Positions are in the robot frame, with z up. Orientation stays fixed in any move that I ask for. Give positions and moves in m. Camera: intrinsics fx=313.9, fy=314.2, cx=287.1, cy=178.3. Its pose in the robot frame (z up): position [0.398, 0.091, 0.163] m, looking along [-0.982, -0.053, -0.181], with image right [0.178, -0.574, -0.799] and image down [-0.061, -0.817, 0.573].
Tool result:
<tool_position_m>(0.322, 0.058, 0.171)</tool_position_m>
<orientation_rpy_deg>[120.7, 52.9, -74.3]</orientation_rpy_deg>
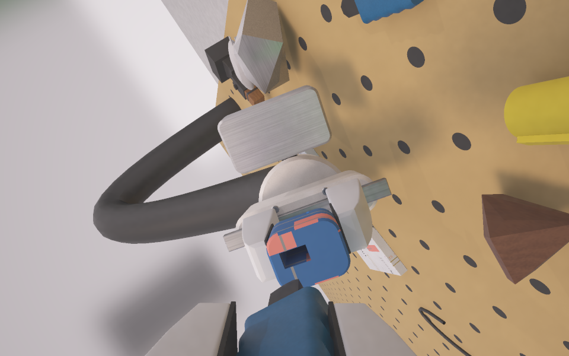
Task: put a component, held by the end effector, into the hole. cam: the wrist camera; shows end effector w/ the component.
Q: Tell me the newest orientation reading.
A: [120.7, 52.9, -74.3]
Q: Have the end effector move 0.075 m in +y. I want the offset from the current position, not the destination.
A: (0.000, 0.075, 0.000)
